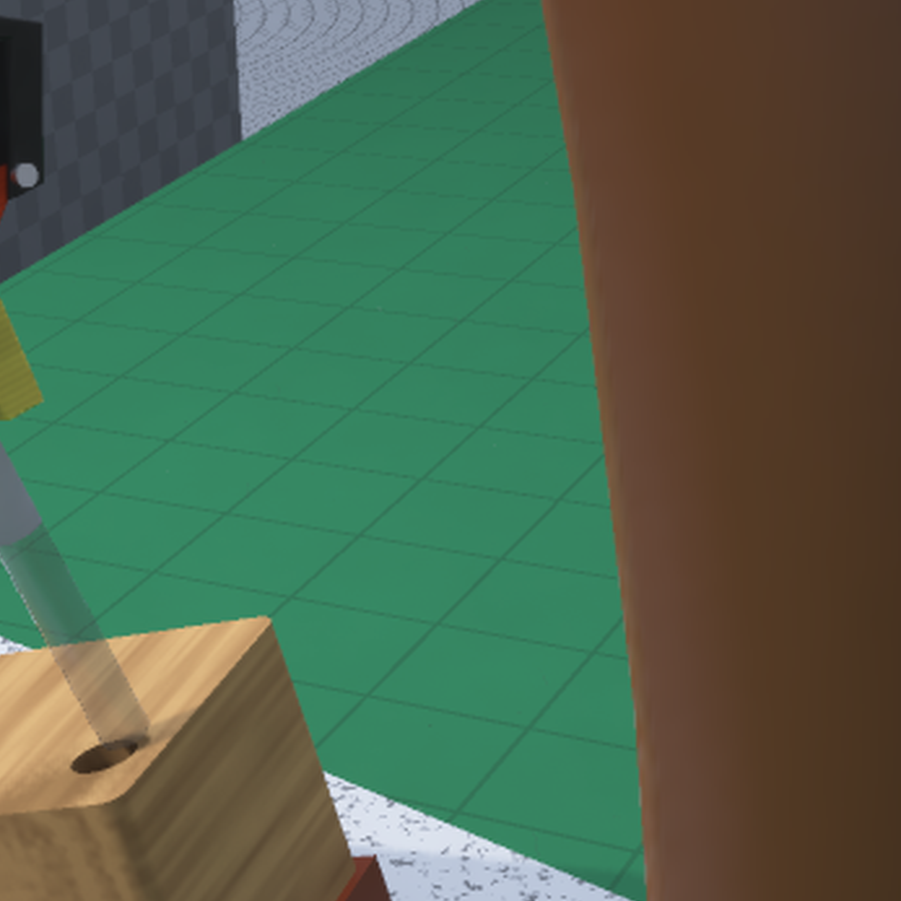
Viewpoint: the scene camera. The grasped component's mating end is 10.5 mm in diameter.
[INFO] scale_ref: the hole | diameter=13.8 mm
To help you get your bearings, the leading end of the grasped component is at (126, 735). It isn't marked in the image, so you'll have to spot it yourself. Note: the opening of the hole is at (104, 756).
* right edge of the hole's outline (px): (137, 744)
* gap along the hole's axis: 1.9 mm
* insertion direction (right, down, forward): [0.33, 0.91, 0.23]
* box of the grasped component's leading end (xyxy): [105, 721, 148, 750]
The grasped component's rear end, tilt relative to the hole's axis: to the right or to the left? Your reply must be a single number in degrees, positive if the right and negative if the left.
-8
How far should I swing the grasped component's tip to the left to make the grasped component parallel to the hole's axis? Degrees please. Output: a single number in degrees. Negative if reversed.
8
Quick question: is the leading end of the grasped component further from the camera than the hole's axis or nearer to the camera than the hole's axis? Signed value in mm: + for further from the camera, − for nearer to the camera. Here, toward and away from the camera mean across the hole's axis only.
1.4
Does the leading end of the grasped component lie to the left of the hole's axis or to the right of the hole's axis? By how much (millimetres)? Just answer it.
5.6 mm right
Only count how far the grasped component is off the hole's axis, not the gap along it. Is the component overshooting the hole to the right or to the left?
right
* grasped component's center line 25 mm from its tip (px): (70, 630)
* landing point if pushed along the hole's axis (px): (130, 744)
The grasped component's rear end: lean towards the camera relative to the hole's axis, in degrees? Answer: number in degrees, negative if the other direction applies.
4
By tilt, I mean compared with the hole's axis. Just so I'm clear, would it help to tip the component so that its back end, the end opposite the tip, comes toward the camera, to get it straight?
No
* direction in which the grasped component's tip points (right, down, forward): [0.45, 0.84, 0.29]
